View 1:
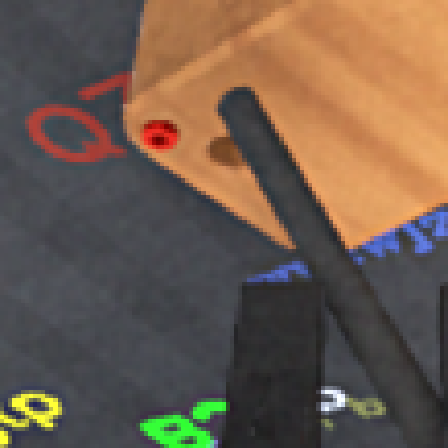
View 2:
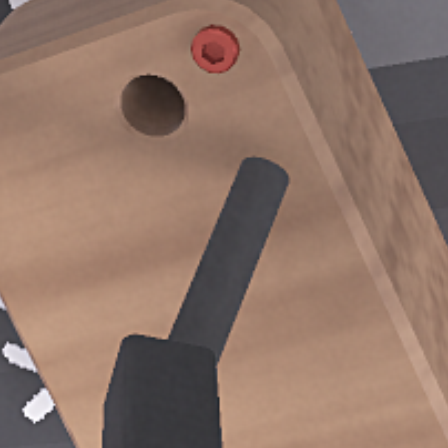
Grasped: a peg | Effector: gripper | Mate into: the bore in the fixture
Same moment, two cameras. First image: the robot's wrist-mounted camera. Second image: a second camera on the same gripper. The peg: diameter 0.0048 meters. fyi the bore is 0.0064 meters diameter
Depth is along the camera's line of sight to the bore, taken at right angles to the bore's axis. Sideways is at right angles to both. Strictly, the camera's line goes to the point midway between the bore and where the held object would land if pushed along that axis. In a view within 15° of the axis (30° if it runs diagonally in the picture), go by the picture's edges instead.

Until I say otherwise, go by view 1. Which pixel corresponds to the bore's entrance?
x=232, y=154

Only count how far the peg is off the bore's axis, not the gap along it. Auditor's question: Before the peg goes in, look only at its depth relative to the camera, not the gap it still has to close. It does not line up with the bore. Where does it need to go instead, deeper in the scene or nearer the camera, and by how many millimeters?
Deeper in the scene, 12.2 mm

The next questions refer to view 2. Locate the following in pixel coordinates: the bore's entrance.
x=151, y=107

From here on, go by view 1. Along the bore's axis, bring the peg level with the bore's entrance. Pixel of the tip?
x=236, y=88

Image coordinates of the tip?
x=235, y=101

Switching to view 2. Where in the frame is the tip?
x=265, y=172

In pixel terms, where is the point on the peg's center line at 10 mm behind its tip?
x=228, y=263

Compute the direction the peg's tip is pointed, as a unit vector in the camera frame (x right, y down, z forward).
[0.38, -0.69, 0.61]

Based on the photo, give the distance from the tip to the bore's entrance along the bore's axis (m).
0.0019

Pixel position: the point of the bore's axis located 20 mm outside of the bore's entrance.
x=86, y=208

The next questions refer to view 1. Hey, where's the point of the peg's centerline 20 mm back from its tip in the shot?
x=314, y=236

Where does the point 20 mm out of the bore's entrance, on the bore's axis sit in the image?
x=216, y=305

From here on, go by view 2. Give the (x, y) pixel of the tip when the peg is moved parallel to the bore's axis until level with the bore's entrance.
x=269, y=163

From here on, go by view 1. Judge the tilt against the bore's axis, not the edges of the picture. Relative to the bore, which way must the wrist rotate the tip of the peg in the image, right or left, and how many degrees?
Right, 29 degrees

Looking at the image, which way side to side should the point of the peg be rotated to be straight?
Right

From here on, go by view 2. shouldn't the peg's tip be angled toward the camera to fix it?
no
